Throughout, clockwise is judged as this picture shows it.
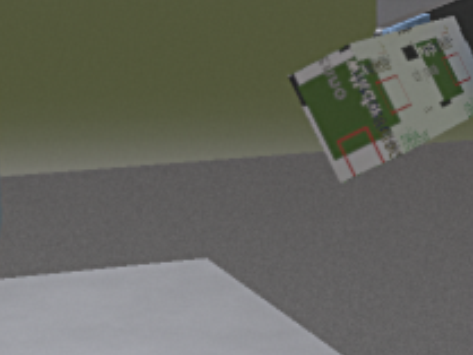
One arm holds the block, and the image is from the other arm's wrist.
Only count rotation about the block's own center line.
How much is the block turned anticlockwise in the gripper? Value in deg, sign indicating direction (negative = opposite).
+28
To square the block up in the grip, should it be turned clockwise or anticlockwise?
clockwise
